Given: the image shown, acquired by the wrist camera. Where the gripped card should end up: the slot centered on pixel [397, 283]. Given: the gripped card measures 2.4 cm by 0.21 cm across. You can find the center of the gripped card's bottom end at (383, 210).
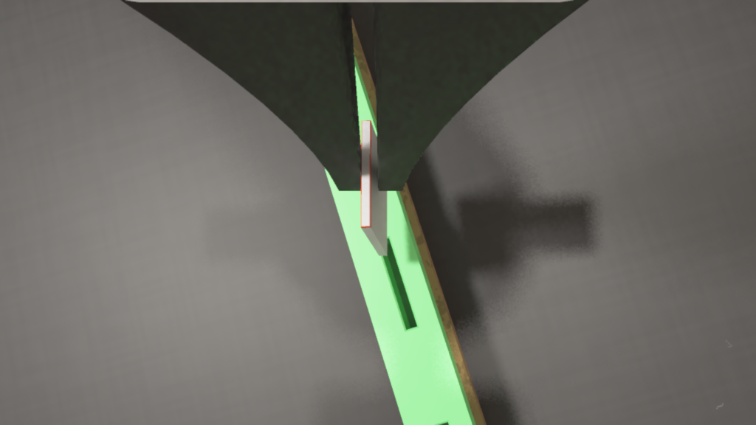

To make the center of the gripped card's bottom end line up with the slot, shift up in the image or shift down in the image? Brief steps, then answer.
Leading end at (383, 210), slot at (397, 283)
Gap along the axis ≈ 11.4 mm
Pushed straight in, it lands at (388, 216)
Its miss has a component of 67.3 px up in the image
Scale that way ≈ 3.67 px/mm
Offset = 67.3 / 3.67 = 18.3 mm
=> down
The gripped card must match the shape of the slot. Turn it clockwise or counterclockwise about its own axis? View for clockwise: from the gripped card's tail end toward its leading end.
counterclockwise
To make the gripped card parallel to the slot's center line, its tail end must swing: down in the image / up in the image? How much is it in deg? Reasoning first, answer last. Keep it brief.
Leading end at (383, 210)
30 mm back along its center line: (366, 175)
If it were straight, that would be at (363, 190)
The difference has a component of 15.3 px up in the image
At about 4.54 px/mm, that's 15.3 / 4.54 = 3.4 mm
Its tail end leans asin(3.4 / 30) = 7° that way, so its leading end points down in the image
=> 7° down
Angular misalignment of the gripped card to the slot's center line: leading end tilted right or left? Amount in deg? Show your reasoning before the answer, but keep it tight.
Leading end at (383, 210)
30 mm back along its center line: (366, 175)
If it were straight, that would be at (363, 190)
The difference has a component of 2.9 px right
At about 4.56 px/mm, that's 2.9 / 4.56 = 0.6 mm
Its tail end leans asin(0.6 / 30) = 1° that way, so its leading end points left
=> 1° left
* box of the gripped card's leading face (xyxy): [379, 165, 387, 256]
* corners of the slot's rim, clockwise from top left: (377, 241), (388, 237), (417, 326), (406, 330)
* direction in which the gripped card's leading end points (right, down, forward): [0.12, 0.25, 0.96]
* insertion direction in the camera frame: [0.14, 0.14, 0.98]
